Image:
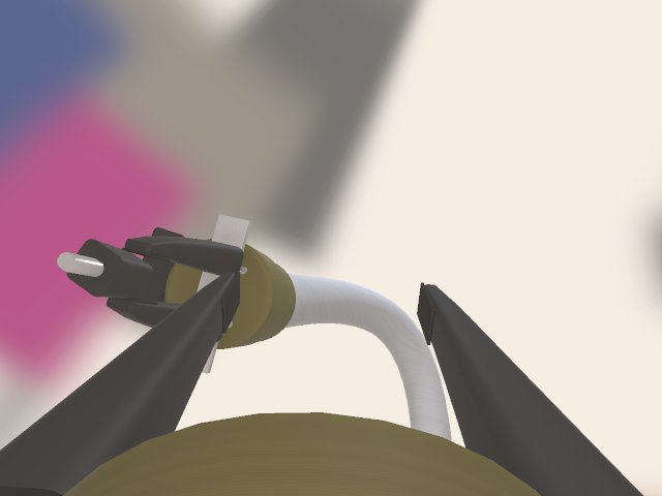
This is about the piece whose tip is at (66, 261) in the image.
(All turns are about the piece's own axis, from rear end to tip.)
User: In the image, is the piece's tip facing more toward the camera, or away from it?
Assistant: toward
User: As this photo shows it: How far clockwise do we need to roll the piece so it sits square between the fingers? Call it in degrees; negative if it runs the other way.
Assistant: -19
